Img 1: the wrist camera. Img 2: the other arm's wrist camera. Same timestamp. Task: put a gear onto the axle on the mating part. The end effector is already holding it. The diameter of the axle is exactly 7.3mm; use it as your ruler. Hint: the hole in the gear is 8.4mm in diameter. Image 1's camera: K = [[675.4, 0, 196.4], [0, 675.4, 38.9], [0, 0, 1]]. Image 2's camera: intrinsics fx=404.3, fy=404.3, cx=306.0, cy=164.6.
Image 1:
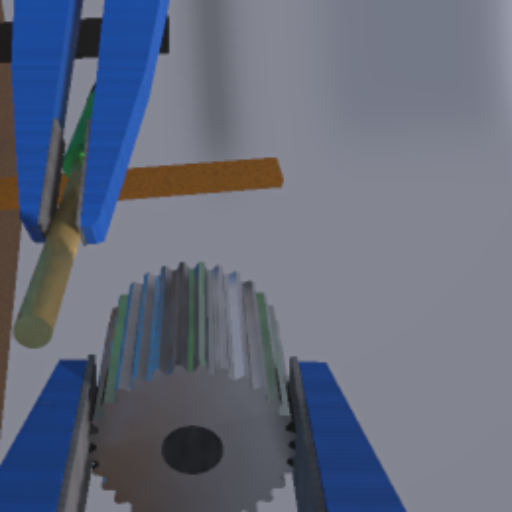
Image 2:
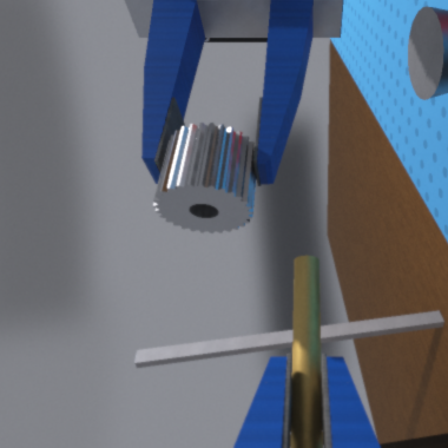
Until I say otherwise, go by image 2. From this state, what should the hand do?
Shift the gear 30.6 mm right and 5.1 mm farther from the camera. Then slide it straight on.
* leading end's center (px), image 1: (193, 335)
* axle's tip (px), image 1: (32, 332)
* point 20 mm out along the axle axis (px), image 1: (2, 423)
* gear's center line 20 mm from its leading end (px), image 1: (192, 439)
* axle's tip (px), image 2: (306, 260)
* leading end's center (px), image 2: (204, 211)
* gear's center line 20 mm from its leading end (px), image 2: (213, 156)
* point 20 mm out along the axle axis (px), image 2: (306, 201)
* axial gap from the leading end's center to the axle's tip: 11.1 mm
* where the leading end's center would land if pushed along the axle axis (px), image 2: (197, 247)
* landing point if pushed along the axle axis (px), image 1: (193, 291)

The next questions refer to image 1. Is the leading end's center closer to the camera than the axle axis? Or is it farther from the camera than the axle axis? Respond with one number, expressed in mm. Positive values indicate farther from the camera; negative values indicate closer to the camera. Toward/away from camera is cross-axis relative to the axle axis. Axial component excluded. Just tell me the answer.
-14.2
